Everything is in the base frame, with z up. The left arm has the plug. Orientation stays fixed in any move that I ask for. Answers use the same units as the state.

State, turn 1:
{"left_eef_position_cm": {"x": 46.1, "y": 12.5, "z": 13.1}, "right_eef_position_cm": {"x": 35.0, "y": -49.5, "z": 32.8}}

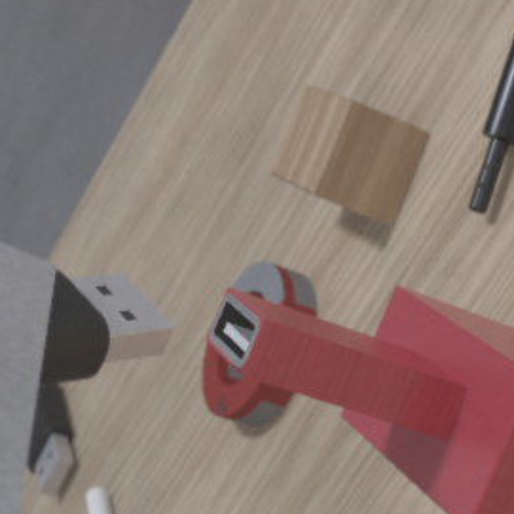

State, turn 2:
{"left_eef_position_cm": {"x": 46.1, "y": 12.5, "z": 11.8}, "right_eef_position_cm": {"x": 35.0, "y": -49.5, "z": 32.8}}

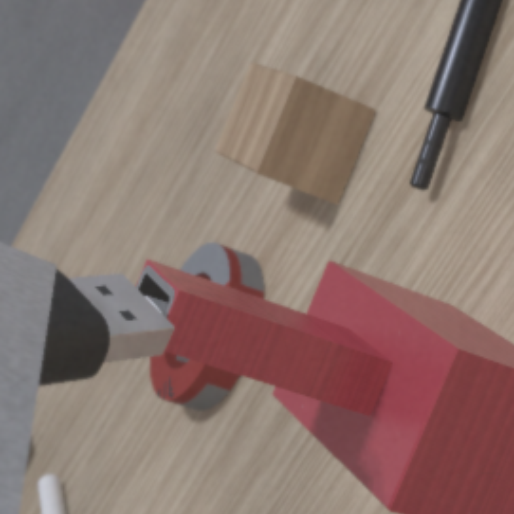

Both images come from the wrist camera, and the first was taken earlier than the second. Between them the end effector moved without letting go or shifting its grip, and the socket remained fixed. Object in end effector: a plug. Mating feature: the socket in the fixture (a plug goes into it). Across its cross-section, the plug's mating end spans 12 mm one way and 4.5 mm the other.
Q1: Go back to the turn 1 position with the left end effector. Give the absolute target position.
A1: {"x": 46.1, "y": 12.5, "z": 13.1}
